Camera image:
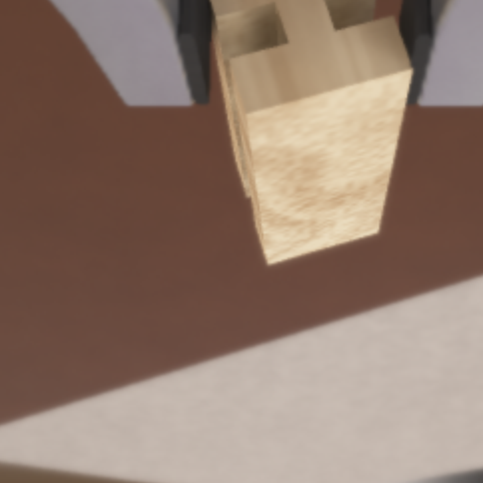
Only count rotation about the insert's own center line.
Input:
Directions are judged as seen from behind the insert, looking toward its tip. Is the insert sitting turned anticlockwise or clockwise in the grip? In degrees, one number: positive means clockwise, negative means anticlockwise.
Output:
-17
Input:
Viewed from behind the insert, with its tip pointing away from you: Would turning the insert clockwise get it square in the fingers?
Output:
yes
